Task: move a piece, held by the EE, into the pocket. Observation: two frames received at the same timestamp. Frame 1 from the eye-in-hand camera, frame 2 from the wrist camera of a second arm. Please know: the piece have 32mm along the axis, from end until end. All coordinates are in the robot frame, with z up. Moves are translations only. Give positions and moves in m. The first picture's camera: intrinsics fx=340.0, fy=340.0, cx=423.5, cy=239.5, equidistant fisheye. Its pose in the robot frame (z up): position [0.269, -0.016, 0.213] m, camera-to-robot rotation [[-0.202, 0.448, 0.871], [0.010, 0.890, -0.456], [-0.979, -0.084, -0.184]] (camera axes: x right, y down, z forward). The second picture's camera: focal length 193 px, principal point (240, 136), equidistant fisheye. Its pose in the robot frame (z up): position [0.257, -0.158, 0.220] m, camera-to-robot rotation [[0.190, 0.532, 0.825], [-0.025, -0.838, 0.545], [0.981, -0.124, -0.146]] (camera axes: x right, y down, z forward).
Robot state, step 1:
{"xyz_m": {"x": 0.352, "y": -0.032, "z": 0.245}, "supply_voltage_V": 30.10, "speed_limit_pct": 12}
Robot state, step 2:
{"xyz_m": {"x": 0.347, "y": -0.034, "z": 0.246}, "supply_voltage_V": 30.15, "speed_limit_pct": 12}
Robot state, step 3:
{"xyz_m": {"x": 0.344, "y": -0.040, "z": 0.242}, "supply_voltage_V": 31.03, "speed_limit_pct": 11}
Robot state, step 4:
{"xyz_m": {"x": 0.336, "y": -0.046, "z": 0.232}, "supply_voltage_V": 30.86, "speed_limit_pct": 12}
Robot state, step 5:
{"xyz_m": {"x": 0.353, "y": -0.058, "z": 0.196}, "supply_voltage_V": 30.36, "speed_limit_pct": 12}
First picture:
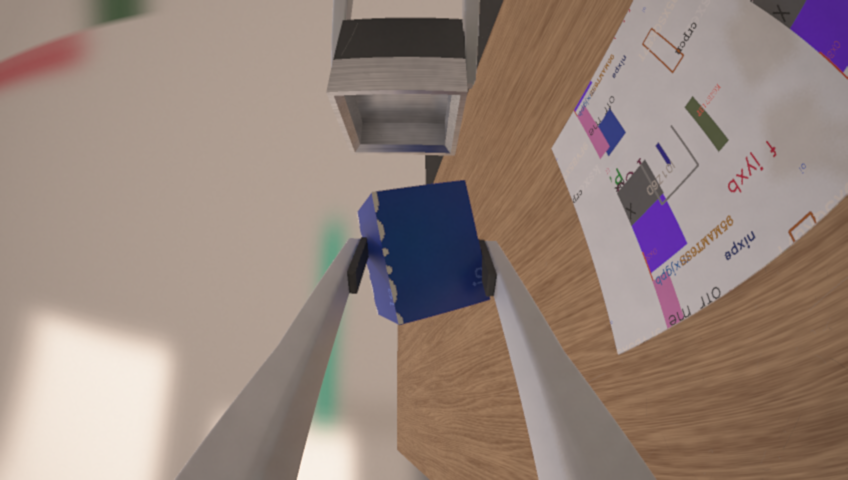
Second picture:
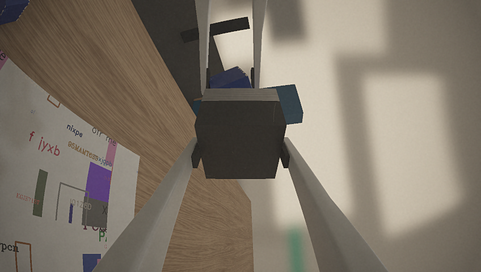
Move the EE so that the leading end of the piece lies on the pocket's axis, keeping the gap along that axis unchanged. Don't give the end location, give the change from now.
{"x": -0.001, "y": 0.000, "z": 0.003}
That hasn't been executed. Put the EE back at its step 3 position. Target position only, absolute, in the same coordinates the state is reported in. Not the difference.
{"x": 0.344, "y": -0.040, "z": 0.242}
